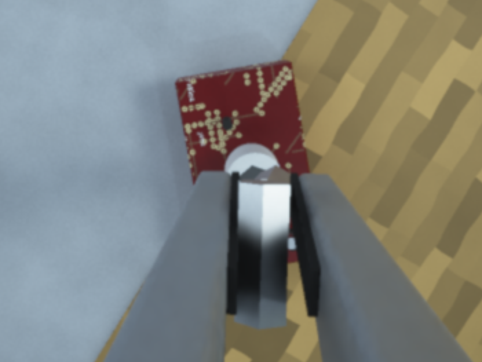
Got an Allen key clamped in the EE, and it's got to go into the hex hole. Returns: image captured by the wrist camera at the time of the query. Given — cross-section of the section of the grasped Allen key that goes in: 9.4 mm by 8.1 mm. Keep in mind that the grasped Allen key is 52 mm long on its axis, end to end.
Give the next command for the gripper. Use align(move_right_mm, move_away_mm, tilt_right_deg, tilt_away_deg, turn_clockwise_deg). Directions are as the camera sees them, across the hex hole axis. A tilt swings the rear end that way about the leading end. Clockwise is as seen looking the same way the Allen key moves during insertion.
align(-5.1, 3.3, 5, 14, -12)
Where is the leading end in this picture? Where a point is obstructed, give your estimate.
(275, 183)
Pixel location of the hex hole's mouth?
(254, 181)
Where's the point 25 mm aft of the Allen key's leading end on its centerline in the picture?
(270, 195)
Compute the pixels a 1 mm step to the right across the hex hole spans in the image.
3.4
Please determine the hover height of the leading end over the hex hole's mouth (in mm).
17.7
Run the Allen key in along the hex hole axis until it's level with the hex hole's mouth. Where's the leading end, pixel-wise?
(267, 165)
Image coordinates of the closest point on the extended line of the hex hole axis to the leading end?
(260, 202)
